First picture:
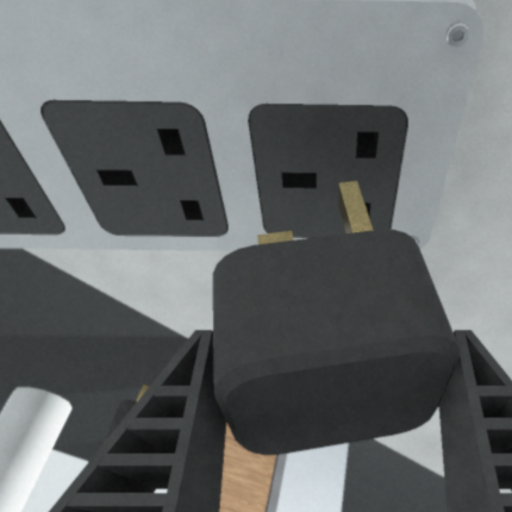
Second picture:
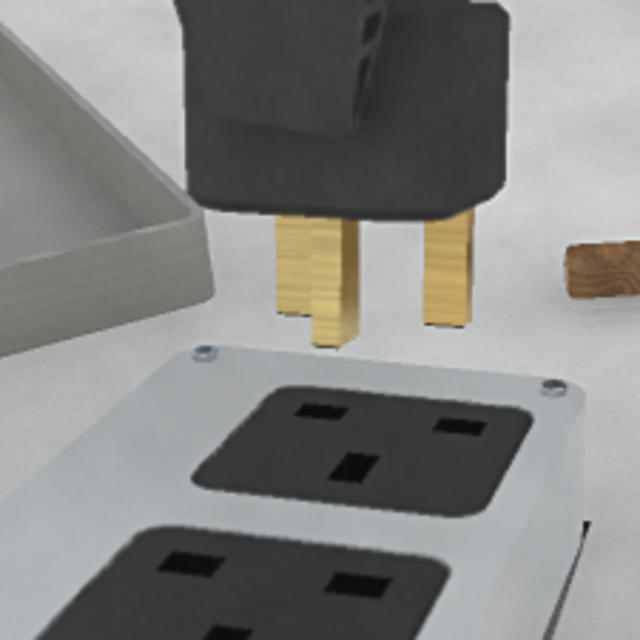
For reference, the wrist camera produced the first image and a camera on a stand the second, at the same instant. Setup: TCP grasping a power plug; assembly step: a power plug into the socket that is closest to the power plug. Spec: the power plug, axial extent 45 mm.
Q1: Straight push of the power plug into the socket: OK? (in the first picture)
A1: Not yet. Tilt the power plug's back end 10° to the left, pivoting on its tip. Shift the power plug 4.9 mm to the right. Then guide it straight in.
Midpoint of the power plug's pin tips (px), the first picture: (306, 233)
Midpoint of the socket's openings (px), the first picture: (327, 180)
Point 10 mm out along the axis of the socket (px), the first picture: (327, 206)
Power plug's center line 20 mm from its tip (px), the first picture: (319, 299)
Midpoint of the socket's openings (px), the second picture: (370, 445)
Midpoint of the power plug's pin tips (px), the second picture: (353, 332)
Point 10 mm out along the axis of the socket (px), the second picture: (368, 383)
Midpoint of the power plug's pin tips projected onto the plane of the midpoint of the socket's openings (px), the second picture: (358, 459)
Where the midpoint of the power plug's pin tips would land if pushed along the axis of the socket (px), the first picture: (309, 180)
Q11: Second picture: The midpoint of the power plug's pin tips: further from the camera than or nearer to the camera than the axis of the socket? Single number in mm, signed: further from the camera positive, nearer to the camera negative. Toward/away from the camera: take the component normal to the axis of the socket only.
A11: -4.5
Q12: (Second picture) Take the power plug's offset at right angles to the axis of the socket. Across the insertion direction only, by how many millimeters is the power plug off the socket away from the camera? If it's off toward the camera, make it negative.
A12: -4.5 mm
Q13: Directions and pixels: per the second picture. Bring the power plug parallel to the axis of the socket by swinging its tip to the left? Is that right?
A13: No
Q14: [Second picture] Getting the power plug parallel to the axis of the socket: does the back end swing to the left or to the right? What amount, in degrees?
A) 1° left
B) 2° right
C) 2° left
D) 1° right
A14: C
